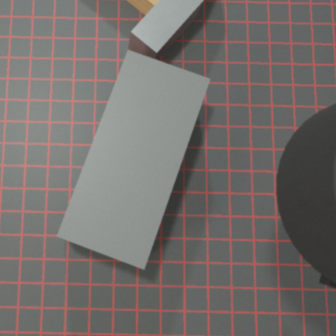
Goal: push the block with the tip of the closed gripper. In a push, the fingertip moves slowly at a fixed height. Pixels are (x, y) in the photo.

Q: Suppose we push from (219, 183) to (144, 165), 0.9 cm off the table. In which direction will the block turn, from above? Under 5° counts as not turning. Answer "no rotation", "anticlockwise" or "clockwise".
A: no rotation
